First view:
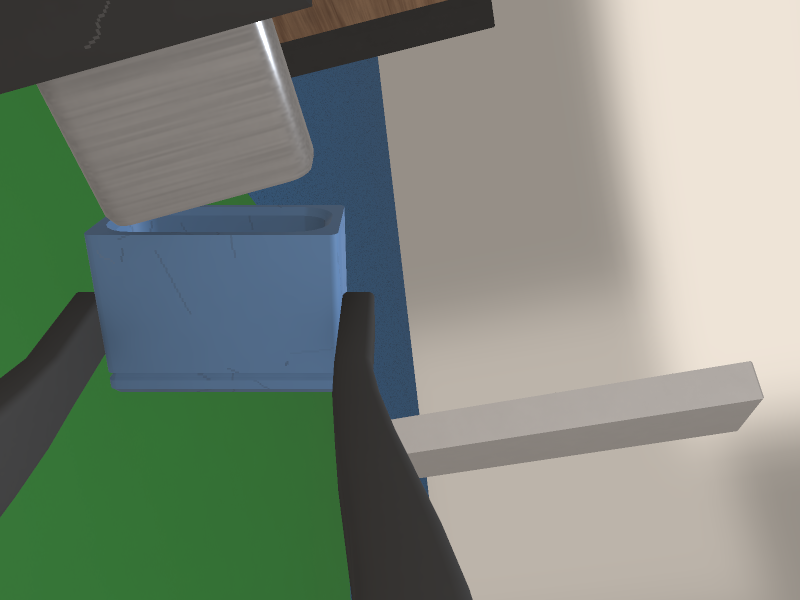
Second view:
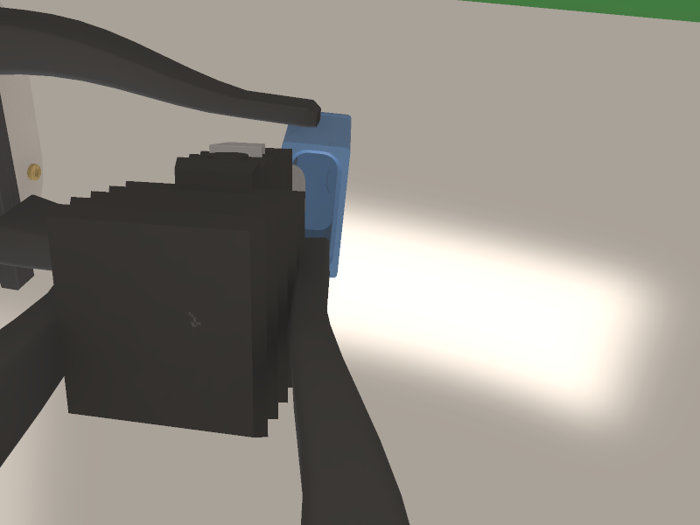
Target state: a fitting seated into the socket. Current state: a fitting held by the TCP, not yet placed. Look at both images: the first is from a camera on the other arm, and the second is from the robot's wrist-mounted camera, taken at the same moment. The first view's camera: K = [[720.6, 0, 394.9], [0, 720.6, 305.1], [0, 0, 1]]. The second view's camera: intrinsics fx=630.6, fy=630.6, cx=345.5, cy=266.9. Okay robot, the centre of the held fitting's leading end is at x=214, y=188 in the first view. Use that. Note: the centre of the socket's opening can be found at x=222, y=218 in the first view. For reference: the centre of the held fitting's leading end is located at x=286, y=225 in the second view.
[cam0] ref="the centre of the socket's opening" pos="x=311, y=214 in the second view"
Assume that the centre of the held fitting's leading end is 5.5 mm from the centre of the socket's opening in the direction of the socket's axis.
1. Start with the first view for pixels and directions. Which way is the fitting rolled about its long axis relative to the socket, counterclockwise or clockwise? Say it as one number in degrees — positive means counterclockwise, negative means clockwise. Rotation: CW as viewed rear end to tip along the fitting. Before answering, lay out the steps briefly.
Across its tip, its midline runs from x=117, y=215 to x=311, y=162
Matched to the socket, that would run from x=120, y=210 to x=311, y=166
So it's rolled about 6° counterclockwise
=> 6

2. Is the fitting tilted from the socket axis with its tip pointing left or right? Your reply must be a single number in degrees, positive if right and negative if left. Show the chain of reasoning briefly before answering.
Tip at x=214, y=188
20 mm back along its center line: x=149, y=32
If it were straight, that would be at x=197, y=22
The difference has a component of 48.7 px left
At about 8.95 px/mm, that's 48.7 / 8.95 = 5.4 mm
Its rear end leans asin(5.4 / 20) = 16° that way, so its tip points right
=> 16

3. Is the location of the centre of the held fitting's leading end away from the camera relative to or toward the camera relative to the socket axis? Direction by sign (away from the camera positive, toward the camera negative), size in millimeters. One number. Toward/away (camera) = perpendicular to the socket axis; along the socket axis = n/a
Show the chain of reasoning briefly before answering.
The first view: tip at x=214, y=188, socket at x=222, y=218
The second view: tip at x=286, y=225, socket at x=311, y=214
Let g be the gap along the axis, d the offset away from the first view's camera, and s the offset to the right in the first view
s ≈ -0.6 mm
In the first view it looks 3.9 mm out along the axis: 0.96 g + 0.27 d = 3.9
In the second view it looks -5.1 mm across the axis (right is positive): 0.95 d + 0.3 s = -5.1
Solving: g = 5.5 mm, d = -5.2 mm
=> -5.2

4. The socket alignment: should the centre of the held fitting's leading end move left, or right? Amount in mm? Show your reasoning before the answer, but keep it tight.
Tip at x=214, y=188, socket at x=222, y=218
Gap along the axis ≈ 5.5 mm
Pushed straight in, it lands at x=218, y=229
Its miss has a component of 4.8 px left
Scale that way ≈ 7.58 px/mm
Offset = 4.8 / 7.58 = 0.6 mm
=> right, 0.6 mm

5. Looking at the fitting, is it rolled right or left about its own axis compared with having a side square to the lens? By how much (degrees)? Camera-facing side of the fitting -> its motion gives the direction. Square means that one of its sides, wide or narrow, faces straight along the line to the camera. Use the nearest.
left, 14 deg

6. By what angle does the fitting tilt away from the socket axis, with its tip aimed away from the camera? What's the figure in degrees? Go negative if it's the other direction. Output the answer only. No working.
8

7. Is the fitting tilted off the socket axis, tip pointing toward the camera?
no

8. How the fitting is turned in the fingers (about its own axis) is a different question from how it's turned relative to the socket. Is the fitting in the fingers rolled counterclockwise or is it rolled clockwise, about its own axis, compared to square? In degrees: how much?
clockwise, 1 deg
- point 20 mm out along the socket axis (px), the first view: x=207, y=67
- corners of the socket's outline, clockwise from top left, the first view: x=106, y=229, x=131, y=209, x=327, y=209, x=321, y=229
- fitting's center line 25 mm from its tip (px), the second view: x=247, y=255
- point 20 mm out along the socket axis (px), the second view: x=304, y=258
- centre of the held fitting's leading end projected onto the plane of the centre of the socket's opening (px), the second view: x=288, y=214

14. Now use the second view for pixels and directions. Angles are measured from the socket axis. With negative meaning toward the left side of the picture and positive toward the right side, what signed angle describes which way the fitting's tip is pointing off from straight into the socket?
+13°

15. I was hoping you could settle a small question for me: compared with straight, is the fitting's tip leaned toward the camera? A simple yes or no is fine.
No

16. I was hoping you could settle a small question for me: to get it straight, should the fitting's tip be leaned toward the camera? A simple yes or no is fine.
Yes
